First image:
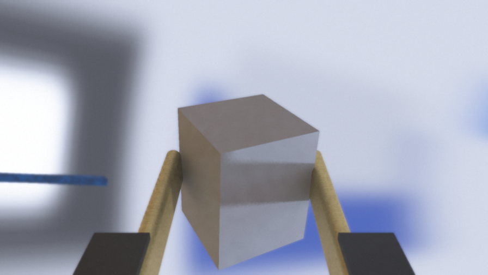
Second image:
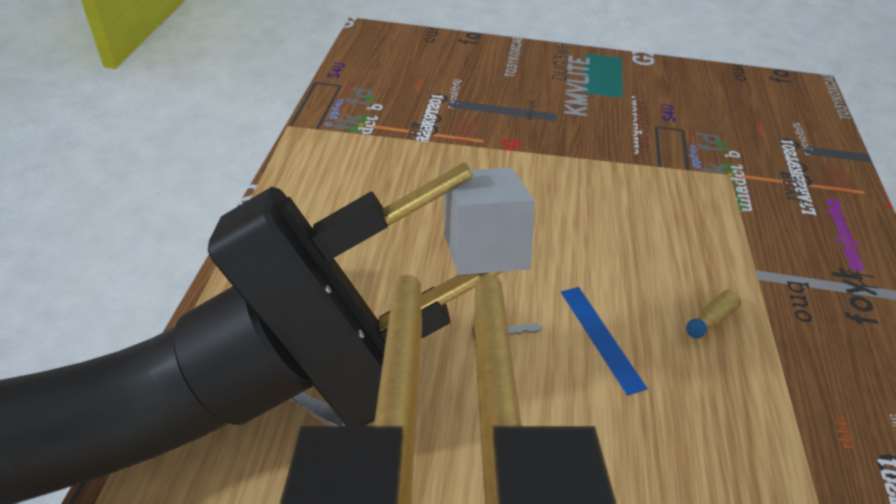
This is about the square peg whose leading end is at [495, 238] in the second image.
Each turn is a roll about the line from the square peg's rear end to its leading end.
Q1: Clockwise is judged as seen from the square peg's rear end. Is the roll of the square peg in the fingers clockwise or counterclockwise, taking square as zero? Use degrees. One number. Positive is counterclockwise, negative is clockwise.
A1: 29
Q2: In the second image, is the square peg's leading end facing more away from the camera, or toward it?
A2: toward
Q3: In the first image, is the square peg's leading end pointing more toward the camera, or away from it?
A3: away
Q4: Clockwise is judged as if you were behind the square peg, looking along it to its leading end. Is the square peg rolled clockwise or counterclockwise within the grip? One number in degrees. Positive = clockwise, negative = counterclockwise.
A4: -29
